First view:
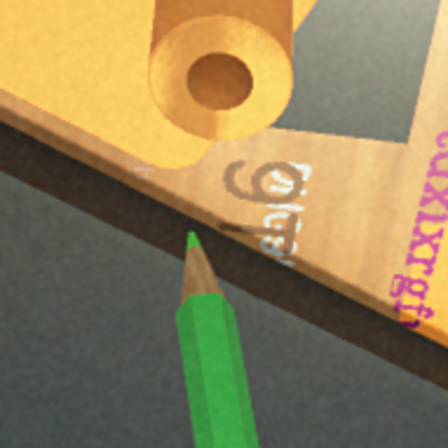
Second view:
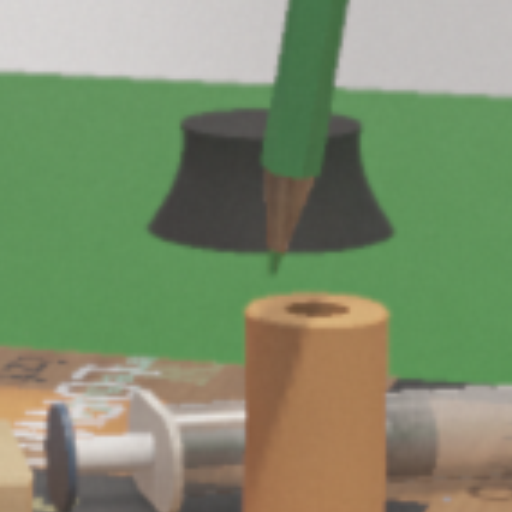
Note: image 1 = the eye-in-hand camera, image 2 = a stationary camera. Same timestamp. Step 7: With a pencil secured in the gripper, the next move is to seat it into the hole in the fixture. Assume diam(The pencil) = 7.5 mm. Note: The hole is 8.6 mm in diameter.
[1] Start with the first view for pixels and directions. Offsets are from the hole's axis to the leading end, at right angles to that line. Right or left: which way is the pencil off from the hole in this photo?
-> It's off to the left.
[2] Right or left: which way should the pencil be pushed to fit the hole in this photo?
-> It should be pushed to the right.
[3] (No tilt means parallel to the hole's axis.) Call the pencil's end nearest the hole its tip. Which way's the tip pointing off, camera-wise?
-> Toward the camera.
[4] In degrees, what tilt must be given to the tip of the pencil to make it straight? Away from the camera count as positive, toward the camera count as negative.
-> +5°
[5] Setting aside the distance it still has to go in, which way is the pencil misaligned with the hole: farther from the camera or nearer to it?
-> Farther
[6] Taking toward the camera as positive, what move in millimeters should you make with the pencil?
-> 18 mm
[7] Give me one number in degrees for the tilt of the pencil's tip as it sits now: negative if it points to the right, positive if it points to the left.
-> +10°
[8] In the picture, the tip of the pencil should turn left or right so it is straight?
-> right
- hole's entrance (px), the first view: (219, 81)
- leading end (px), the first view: (191, 233)
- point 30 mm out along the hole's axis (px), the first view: (211, 234)
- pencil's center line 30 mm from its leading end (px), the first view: (220, 408)
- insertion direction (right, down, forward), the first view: [0.00, -0.77, 0.64]
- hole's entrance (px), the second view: (316, 309)
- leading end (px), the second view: (272, 275)
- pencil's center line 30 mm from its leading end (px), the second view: (311, 44)
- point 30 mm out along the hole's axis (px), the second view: (319, 81)
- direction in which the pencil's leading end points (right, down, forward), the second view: [-0.14, 0.96, 0.24]
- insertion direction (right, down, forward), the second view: [0.00, 0.99, 0.12]
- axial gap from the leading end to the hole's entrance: 0.8 cm
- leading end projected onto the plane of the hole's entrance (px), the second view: (271, 339)
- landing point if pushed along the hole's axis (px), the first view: (194, 194)
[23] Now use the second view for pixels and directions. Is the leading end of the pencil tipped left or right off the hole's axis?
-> left
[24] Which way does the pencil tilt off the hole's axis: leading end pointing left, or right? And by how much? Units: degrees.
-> left, 9°
